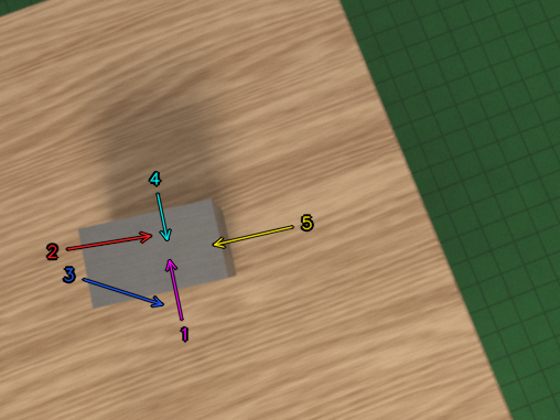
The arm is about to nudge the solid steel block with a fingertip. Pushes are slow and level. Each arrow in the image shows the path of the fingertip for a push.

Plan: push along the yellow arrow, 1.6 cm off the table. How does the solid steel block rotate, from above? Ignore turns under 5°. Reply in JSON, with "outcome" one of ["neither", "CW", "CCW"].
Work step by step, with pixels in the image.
The push goes from (292, 227) to (214, 244).
In the image, it goes mostly left.
The center of mass is at (164, 254). Projected to the push's height, it's at (170, 254).
The push's line passes through the center of mass.
Pushing left, through the center of mass, slides it with almost no turn.
Answer: {"outcome": "neither"}
